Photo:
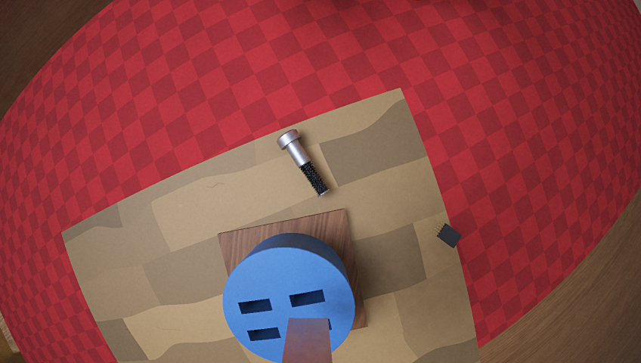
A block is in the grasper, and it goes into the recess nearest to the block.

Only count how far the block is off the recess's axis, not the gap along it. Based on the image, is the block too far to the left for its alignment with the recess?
No
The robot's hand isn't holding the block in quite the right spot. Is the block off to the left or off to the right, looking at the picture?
It's off to the right.
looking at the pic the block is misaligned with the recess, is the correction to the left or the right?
to the left
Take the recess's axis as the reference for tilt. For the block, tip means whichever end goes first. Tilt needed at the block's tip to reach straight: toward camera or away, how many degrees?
Away, 2.9°
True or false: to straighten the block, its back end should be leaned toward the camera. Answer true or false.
true
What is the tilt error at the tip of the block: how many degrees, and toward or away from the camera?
2.9° toward the camera
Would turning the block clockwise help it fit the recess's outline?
No.
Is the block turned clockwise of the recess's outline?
Yes.
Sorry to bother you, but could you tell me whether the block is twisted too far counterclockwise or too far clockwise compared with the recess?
Clockwise
